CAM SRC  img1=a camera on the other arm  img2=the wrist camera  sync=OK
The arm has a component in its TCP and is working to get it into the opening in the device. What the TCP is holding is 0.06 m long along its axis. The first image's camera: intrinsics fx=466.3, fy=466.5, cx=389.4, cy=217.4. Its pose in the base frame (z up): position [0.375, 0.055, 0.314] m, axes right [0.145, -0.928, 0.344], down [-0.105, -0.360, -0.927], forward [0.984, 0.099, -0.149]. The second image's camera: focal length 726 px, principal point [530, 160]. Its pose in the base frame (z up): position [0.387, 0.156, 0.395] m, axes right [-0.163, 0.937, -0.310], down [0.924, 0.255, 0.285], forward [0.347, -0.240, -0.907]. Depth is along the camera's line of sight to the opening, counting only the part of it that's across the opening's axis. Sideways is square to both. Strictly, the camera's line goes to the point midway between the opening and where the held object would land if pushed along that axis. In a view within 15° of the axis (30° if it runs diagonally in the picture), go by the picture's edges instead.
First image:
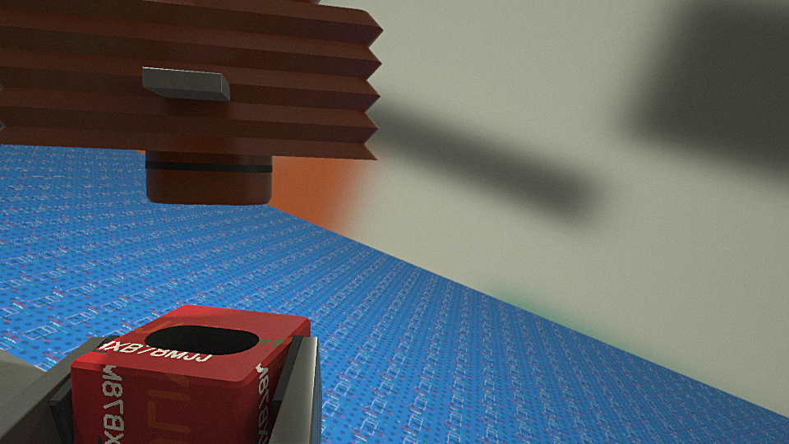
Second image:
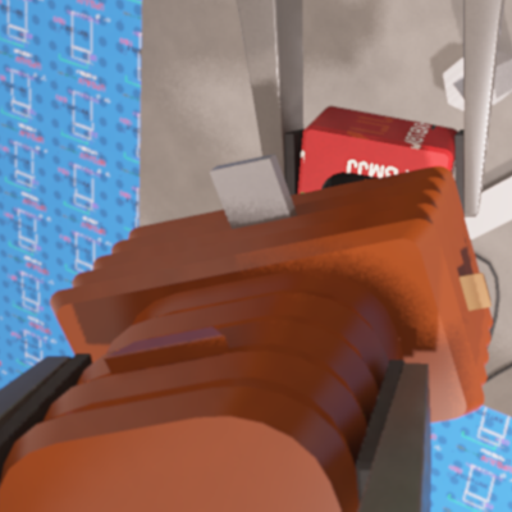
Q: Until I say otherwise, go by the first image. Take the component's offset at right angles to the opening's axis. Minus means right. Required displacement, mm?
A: 2 mm
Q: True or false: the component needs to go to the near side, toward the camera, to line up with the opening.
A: False
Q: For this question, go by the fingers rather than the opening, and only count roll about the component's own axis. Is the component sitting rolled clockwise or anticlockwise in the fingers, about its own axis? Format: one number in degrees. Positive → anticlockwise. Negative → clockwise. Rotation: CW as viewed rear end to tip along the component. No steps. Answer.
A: 13
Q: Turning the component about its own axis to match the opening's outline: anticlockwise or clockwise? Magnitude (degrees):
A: Clockwise, 23 deg
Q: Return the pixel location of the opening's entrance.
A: [202, 339]
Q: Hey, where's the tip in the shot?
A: [211, 201]
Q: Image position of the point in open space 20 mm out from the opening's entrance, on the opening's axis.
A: [201, 235]
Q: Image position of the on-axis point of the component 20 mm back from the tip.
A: [210, 89]
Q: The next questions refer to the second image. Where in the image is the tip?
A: [328, 257]
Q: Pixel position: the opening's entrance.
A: [370, 202]
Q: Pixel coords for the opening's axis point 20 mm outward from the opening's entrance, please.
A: [347, 243]
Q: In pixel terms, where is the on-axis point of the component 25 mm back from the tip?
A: [282, 335]
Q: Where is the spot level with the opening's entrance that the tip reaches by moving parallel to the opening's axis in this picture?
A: [361, 200]
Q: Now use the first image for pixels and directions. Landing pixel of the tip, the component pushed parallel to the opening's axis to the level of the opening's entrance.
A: [212, 340]
